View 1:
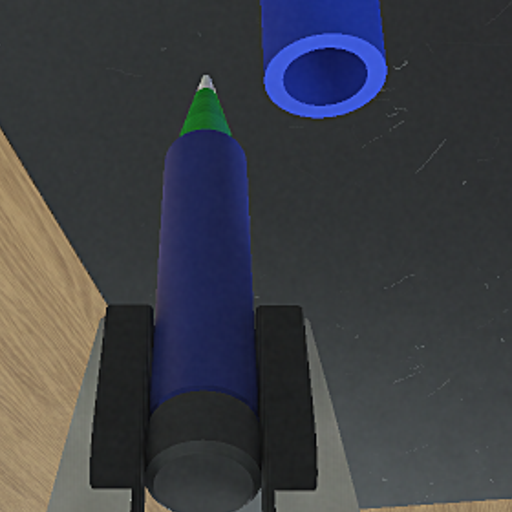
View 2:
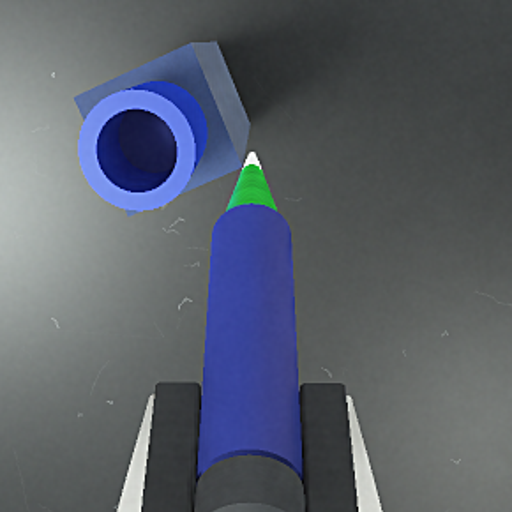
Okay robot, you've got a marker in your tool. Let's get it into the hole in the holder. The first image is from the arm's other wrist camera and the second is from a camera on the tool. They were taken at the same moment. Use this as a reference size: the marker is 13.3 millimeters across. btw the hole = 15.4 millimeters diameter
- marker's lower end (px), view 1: x=206, y=78
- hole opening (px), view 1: x=325, y=77
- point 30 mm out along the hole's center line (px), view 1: x=335, y=213
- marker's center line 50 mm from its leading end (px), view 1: x=205, y=238
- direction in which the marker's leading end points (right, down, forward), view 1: [0.02, -0.67, 0.75]
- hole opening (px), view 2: x=136, y=151
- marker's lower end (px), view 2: x=252, y=155
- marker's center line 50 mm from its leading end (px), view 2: x=251, y=309
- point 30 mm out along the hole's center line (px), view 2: x=114, y=170
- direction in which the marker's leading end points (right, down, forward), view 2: [0.02, -0.67, 0.75]
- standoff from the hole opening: 0.4 mm
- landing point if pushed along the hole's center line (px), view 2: x=252, y=155
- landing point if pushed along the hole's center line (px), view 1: x=206, y=76
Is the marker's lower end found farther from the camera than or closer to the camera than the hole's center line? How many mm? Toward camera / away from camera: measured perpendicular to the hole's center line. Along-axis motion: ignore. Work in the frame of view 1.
closer, 2.5 mm
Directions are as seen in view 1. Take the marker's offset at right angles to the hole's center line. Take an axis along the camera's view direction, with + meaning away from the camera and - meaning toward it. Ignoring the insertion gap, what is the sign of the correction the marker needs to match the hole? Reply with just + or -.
+
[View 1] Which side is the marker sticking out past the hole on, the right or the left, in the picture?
left
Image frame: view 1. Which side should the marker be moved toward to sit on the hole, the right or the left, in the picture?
right
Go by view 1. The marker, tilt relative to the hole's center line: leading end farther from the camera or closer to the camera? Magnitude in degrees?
farther, 21°
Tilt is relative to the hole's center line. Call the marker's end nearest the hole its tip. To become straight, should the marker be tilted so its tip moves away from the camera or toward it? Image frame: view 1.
It should be tilted so its tip moves toward the camera.
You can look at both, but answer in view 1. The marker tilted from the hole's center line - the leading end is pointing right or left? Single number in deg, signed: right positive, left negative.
-1
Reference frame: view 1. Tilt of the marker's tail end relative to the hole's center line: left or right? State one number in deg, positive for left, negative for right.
-1
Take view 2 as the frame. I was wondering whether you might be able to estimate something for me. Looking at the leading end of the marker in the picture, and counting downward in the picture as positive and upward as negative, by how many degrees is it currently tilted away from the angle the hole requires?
-21°
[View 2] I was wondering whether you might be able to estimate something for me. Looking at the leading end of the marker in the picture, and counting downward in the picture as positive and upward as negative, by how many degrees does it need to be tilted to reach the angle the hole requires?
+21°
